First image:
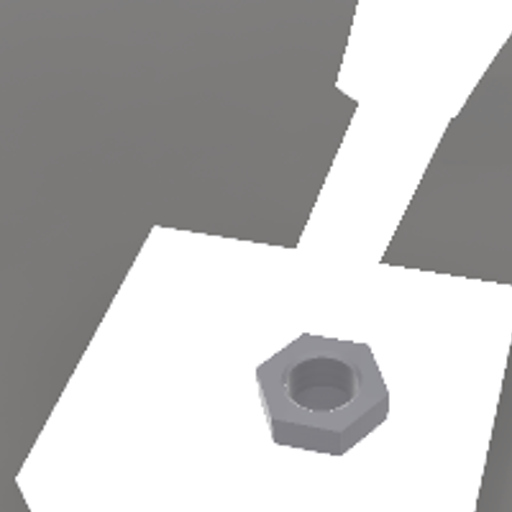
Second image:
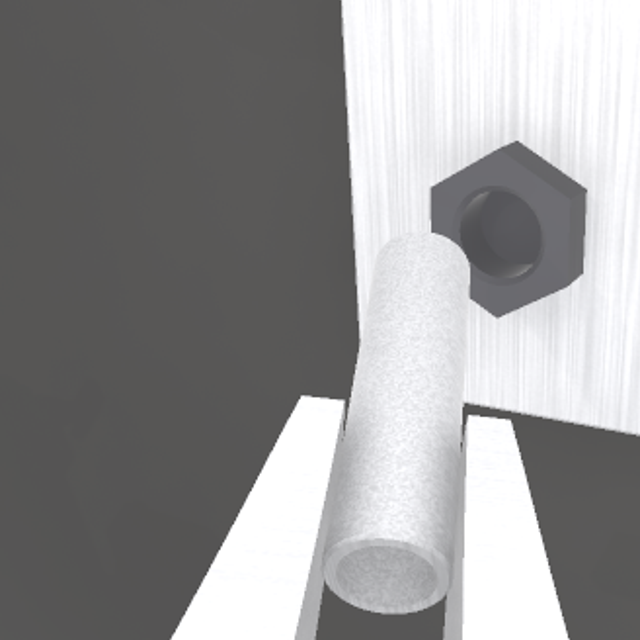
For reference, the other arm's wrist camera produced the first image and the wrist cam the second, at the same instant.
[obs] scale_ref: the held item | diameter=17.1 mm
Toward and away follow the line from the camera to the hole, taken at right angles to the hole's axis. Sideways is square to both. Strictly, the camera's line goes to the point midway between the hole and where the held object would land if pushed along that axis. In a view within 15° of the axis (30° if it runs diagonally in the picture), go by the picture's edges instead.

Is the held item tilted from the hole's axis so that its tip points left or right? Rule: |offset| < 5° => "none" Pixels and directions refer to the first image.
left

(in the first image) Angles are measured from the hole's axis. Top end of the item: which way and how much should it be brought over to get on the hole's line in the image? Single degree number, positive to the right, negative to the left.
-25°

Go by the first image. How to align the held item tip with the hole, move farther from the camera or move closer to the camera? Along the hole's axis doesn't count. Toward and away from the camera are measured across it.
farther

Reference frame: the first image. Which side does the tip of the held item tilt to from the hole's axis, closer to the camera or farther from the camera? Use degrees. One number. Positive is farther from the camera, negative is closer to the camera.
-16
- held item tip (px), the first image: (315, 302)
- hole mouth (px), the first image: (321, 380)
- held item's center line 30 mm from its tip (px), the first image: (374, 176)
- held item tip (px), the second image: (422, 272)
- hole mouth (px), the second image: (497, 236)
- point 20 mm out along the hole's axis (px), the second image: (454, 263)
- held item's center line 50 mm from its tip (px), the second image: (397, 485)
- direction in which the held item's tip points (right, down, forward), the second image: [0.07, -0.69, 0.72]
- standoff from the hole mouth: 27.7 mm
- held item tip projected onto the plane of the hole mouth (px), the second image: (485, 234)
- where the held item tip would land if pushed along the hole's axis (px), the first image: (318, 387)
